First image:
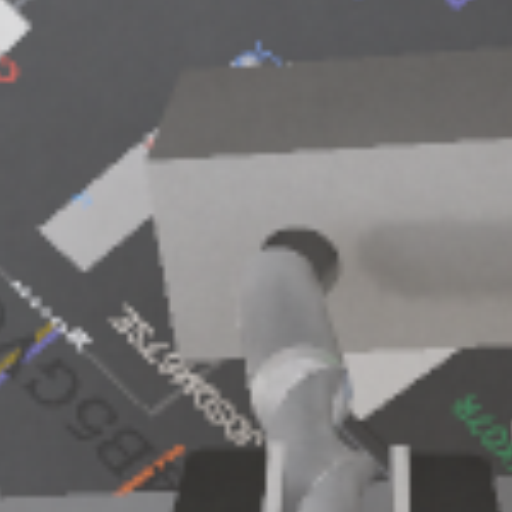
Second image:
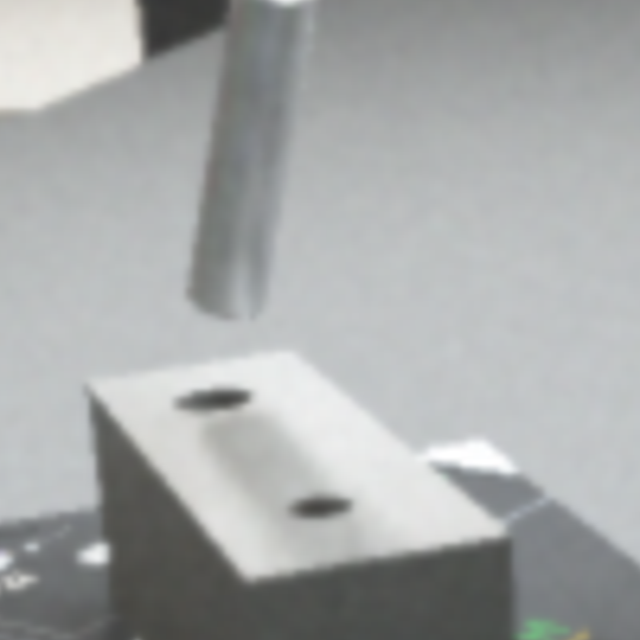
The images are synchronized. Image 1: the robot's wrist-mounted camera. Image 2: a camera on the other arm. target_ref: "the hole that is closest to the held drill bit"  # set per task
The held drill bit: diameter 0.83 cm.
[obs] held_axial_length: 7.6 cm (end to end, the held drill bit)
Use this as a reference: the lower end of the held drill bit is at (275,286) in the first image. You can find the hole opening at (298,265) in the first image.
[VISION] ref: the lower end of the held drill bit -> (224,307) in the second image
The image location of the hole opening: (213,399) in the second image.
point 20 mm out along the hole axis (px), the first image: (277,361)
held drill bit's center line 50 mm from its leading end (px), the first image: (319,466)
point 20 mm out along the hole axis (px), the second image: (195,209)
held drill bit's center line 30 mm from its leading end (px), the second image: (270,22)
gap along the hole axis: 9.3 mm
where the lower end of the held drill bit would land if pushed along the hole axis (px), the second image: (232,393)
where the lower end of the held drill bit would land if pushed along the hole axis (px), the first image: (285,244)
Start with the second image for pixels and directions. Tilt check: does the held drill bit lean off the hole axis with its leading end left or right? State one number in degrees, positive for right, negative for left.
-13
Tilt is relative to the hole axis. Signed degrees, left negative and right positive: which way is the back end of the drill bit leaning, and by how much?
+13°
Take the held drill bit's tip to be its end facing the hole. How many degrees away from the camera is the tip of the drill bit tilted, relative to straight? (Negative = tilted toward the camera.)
9°
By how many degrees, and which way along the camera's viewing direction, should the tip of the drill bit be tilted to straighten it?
9° toward the camera
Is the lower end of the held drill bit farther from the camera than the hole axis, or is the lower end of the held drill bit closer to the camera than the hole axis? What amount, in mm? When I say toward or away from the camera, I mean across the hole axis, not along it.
farther, 1.6 mm
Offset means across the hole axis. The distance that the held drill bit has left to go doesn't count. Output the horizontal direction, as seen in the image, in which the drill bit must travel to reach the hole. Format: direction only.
left
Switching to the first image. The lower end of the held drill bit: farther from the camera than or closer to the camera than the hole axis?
closer
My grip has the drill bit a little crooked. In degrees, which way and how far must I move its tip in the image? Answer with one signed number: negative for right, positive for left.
-7°
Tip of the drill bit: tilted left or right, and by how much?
Left by 7°
